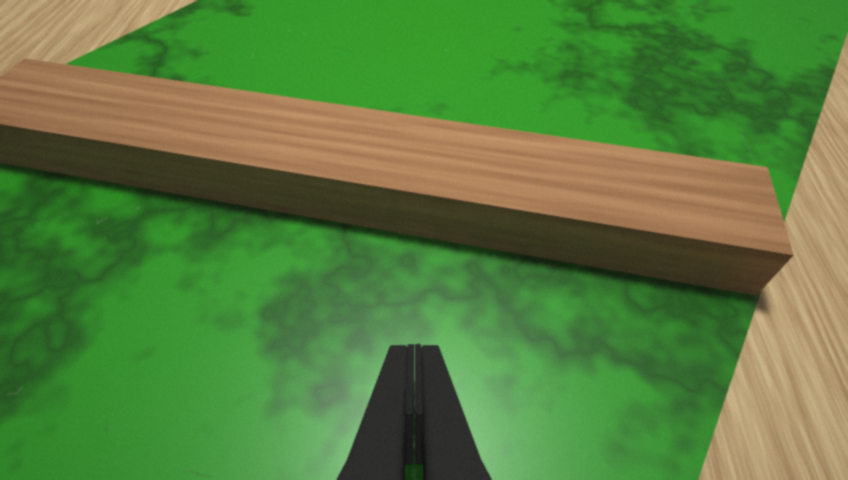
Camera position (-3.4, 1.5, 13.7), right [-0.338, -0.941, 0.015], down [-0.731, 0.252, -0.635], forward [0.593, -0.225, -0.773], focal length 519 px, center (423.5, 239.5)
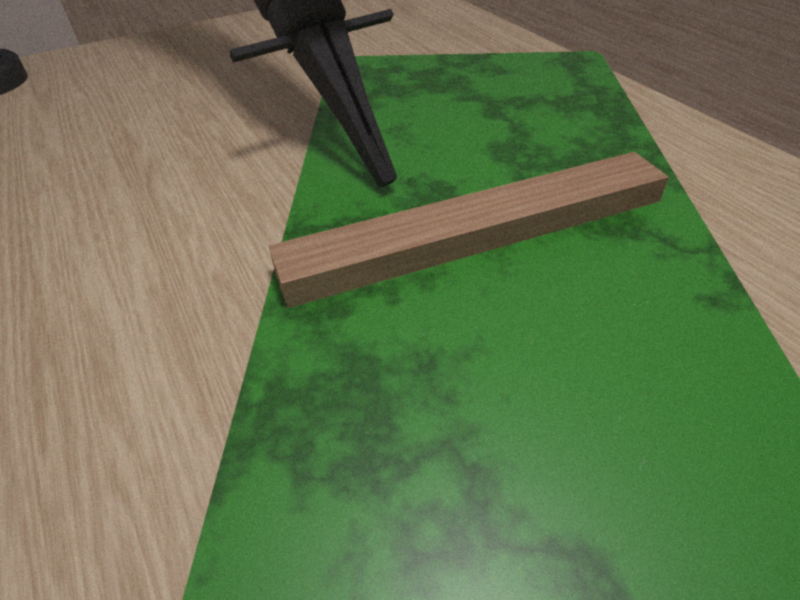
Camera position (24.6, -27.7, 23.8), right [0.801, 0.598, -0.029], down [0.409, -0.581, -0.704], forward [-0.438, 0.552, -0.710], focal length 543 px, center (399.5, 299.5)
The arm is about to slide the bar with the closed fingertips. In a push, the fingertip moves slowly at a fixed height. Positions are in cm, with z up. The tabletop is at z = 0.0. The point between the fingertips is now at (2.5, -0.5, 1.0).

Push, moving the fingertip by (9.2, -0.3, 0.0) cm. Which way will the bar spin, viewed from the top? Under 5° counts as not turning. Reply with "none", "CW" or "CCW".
none

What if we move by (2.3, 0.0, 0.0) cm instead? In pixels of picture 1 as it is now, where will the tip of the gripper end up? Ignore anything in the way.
(388, 293)

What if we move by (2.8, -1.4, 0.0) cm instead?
(429, 268)
